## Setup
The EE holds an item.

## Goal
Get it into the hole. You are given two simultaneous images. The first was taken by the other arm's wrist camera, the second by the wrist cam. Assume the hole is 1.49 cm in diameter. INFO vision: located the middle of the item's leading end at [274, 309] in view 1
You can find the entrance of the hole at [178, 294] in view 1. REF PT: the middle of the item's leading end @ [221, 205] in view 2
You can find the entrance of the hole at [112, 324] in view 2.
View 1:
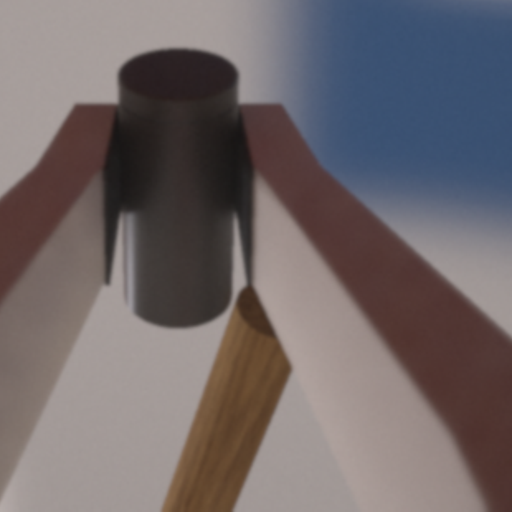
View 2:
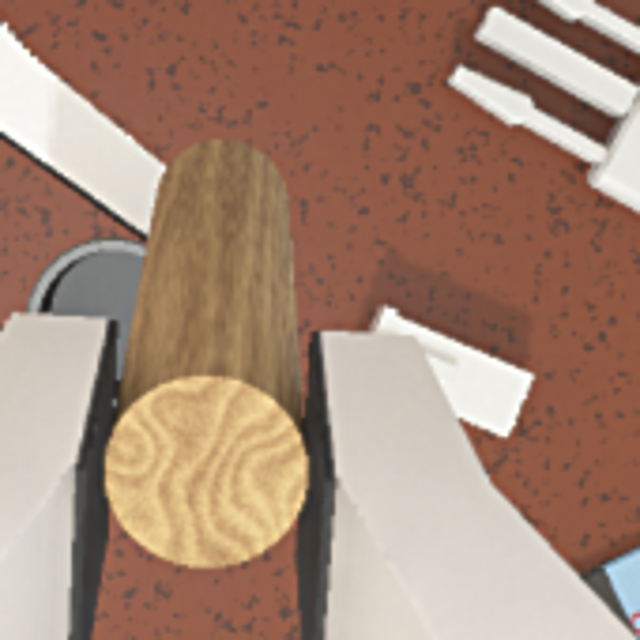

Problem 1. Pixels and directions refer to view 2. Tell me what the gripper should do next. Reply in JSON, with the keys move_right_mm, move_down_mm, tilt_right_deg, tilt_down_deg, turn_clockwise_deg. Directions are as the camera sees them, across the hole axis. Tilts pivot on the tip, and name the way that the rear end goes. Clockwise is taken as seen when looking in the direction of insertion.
{"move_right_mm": -10.7, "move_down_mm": 11.8, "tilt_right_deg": 3, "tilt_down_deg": -14, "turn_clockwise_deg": 0}
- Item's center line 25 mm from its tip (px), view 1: [235, 408]
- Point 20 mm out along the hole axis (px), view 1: [178, 389]
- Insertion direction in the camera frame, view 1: [0.00, -0.89, -0.45]
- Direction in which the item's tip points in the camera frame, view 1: [0.22, -0.82, -0.53]
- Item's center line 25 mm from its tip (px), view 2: [217, 268]
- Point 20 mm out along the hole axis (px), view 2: [109, 332]
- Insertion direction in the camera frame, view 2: [-0.02, -0.04, 1.00]
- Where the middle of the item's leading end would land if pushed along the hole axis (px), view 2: [219, 206]
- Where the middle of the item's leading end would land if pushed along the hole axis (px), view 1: [275, 288]
